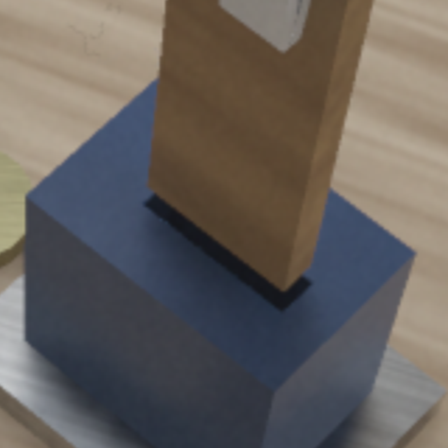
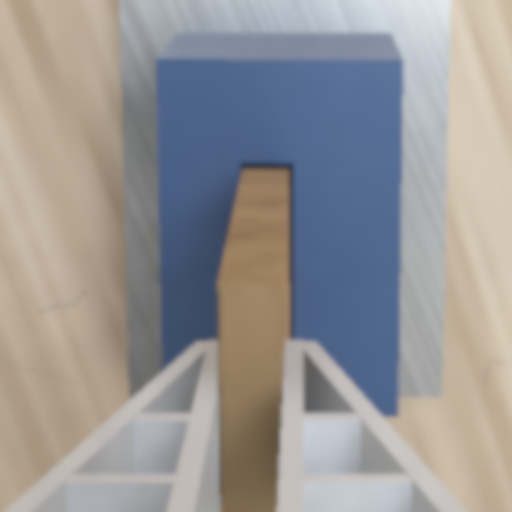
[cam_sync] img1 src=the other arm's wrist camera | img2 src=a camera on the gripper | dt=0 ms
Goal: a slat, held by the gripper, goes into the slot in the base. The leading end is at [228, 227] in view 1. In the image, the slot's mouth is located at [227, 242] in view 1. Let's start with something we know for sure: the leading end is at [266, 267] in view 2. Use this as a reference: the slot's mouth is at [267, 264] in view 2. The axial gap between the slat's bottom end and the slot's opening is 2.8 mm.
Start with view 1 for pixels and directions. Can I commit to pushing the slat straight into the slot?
Yes. It's lined up and straight, so guide it straight in.
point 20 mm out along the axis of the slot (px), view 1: [245, 134]
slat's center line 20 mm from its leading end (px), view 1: [246, 114]
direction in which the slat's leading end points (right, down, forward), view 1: [-0.02, 0.37, 0.93]
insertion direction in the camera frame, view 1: [-0.02, 0.37, 0.93]
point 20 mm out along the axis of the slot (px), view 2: [261, 307]
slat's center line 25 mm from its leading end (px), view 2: [260, 323]
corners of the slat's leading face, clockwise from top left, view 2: [242, 168], [289, 168], [289, 363], [244, 363]
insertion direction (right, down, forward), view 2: [0.01, -0.25, 0.97]
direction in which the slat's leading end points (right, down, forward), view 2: [0.00, -0.25, 0.97]
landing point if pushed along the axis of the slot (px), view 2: [267, 261]
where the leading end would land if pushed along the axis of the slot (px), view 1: [225, 241]
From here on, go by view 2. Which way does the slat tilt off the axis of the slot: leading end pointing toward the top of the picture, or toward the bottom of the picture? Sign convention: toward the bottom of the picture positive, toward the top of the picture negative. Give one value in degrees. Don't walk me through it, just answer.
+0.2
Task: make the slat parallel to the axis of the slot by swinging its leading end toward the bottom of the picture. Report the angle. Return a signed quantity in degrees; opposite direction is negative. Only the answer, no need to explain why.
-0.2
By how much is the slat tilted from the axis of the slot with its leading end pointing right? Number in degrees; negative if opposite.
-0.3
